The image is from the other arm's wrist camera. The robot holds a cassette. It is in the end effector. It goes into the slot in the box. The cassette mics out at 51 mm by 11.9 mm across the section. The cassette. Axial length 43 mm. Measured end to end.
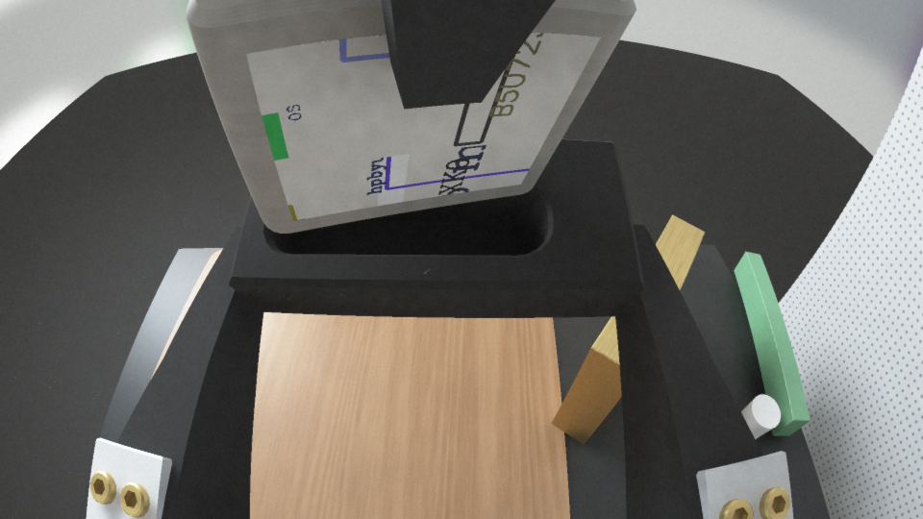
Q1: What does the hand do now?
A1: Swing the cassette's rear end 10.3° to the left and 3.1° further from the camera, pivoting on its leading end. Twist it 16.9° clockwise, as seen from its rear end. Move the cassette 2.7 mm nearer to the camera. Then push it straight in.
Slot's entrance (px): (402, 215)
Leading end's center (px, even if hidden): (402, 187)
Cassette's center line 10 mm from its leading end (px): (407, 152)
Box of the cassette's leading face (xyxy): [268, 154, 525, 228]
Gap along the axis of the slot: 5.0 mm
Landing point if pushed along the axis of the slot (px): (406, 201)
